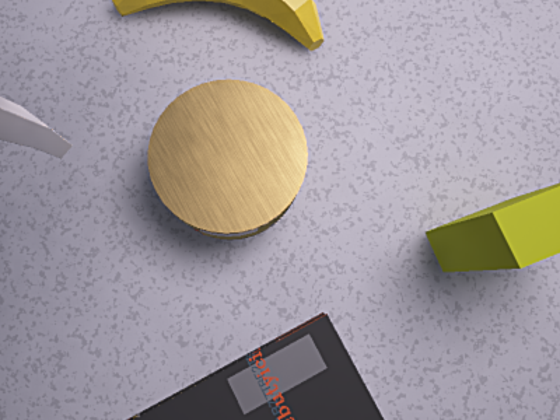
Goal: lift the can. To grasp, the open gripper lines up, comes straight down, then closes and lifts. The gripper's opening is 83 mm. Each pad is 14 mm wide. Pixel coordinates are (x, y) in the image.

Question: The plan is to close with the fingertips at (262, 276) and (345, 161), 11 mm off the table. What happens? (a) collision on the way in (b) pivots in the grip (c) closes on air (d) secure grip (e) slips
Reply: c
